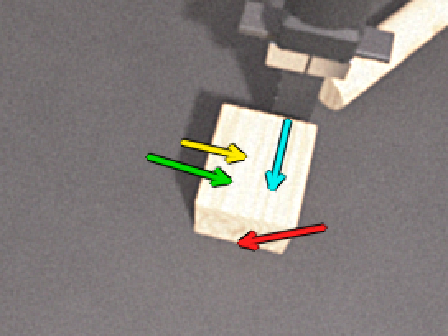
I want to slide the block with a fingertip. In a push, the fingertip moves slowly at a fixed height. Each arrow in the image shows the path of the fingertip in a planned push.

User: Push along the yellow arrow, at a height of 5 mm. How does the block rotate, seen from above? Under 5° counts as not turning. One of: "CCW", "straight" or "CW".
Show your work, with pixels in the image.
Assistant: The push goes from (183, 142) to (242, 156).
In the image, it goes mostly right.
The center of mass is at (253, 180). Projected to the push's height, it's at (250, 193).
The push's line passes above the center of mass.
Pushing right, above the center of mass, turns it clockwise.
Answer: CW
